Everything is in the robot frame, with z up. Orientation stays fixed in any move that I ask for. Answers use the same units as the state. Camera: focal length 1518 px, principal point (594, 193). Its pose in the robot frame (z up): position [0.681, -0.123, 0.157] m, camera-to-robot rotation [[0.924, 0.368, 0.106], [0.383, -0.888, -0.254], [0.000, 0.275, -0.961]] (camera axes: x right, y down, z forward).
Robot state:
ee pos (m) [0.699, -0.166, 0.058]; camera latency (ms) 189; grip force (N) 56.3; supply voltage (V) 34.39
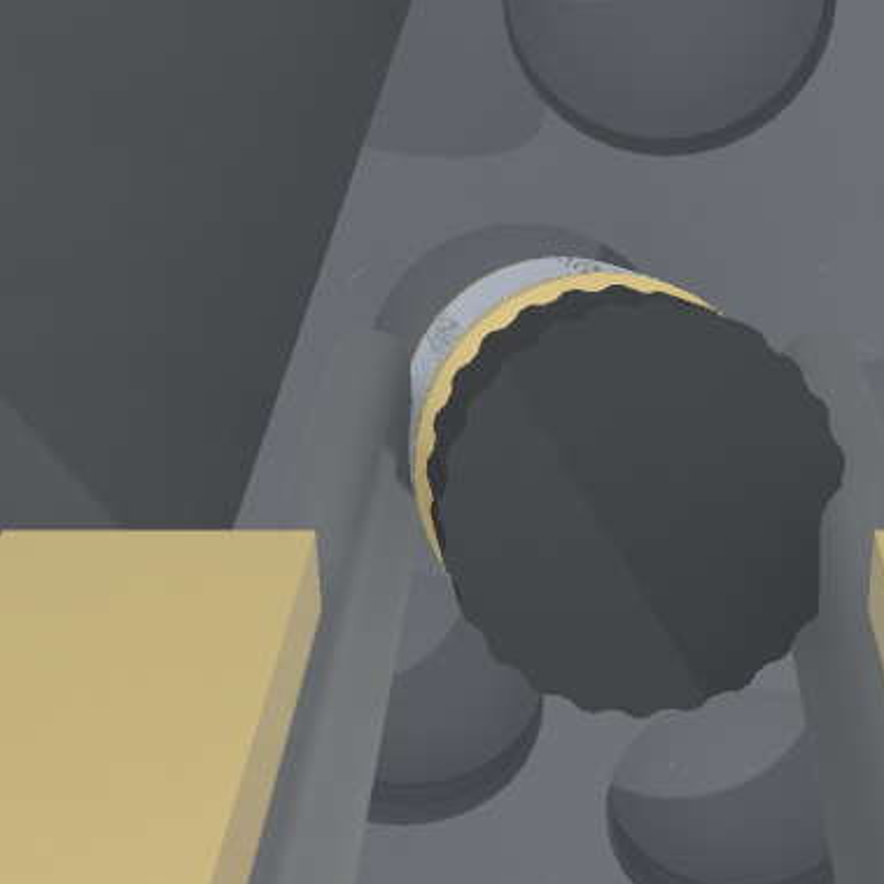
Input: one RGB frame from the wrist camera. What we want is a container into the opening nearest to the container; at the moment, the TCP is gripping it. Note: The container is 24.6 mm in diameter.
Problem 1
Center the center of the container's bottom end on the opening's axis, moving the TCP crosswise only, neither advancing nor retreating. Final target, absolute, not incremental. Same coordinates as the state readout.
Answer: [0.697, -0.169, 0.058]
